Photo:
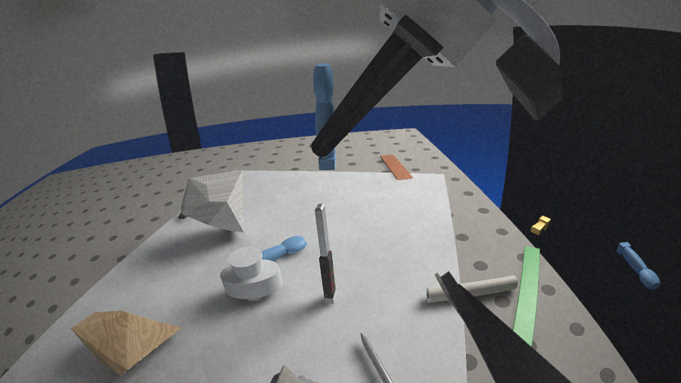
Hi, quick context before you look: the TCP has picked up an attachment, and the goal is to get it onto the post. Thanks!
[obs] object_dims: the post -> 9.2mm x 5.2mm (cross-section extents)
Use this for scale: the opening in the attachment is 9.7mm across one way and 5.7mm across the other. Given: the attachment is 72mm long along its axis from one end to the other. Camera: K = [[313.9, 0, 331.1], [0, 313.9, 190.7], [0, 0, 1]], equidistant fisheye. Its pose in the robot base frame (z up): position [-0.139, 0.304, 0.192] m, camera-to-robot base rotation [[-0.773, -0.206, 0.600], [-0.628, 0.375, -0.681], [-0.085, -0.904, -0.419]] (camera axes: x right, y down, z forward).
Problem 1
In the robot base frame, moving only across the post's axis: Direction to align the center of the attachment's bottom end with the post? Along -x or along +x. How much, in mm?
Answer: 4.0 mm -x
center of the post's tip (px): (319, 205)
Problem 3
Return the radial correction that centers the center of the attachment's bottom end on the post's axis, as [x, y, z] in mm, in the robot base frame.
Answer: [-4.0, 17.1, 0.0]
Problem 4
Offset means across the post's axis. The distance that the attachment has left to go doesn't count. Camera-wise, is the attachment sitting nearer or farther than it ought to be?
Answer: farther
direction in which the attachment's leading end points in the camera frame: [0.04, 0.87, 0.49]
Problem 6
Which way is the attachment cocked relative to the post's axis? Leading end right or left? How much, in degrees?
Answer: 2° left
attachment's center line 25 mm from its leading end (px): (325, 132)
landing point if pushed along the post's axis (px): (330, 195)
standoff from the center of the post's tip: 23.5 mm
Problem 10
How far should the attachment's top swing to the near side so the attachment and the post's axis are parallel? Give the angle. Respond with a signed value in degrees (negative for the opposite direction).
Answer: -5
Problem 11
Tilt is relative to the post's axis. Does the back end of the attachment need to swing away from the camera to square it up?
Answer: Yes
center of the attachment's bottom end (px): (327, 165)
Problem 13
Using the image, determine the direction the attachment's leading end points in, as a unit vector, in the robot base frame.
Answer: [0.08, -0.03, -1.00]
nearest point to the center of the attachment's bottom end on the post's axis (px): (316, 174)
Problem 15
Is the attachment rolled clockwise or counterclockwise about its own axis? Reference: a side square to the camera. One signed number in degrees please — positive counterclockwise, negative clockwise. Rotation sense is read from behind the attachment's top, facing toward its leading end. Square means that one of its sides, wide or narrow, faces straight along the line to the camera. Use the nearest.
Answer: -6
